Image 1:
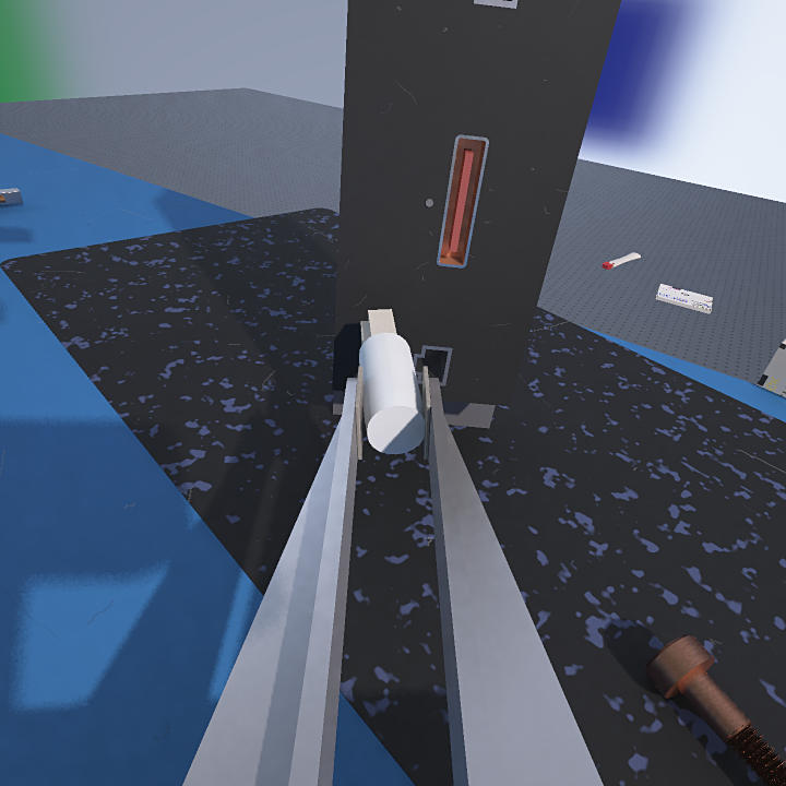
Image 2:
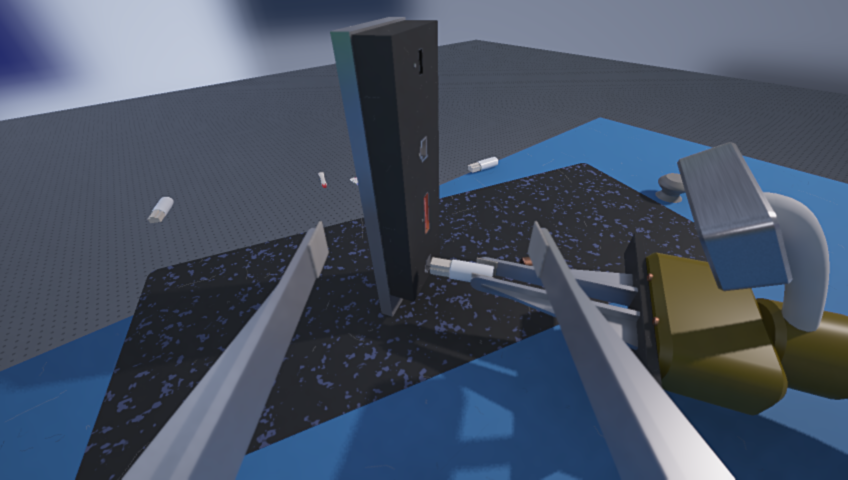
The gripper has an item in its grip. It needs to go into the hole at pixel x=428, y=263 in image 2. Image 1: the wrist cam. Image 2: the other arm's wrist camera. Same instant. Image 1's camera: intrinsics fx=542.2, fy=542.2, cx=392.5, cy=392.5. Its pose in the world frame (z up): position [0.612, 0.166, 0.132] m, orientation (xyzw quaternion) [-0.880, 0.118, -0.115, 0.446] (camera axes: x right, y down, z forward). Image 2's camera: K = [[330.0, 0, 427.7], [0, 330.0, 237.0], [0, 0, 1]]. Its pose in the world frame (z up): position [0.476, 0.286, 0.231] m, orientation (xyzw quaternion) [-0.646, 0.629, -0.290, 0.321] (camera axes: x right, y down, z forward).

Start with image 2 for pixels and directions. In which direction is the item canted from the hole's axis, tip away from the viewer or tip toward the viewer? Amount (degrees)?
toward, 5°
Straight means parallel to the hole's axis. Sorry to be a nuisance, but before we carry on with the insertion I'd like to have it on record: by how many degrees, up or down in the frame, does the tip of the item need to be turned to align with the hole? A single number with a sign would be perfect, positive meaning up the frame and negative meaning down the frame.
+5°
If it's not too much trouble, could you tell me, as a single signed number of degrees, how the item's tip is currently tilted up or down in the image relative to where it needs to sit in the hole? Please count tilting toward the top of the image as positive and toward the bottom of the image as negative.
-5°
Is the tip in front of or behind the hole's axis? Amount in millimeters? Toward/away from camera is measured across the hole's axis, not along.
in front, 26 mm
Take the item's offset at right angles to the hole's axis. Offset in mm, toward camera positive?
26 mm
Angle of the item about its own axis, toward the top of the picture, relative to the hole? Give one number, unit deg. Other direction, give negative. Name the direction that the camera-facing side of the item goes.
-6
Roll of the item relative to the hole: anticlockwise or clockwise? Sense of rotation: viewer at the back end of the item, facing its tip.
anticlockwise
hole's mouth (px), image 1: (434, 366)
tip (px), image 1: (380, 327)
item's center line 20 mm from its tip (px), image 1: (386, 366)
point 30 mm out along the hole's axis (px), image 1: (438, 424)
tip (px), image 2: (431, 265)
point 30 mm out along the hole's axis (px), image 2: (462, 272)
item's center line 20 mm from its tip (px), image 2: (457, 270)
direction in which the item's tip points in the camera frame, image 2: [-0.97, -0.14, 0.21]
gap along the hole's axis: 10 mm
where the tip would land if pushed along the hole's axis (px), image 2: (419, 262)
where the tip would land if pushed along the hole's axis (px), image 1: (381, 310)
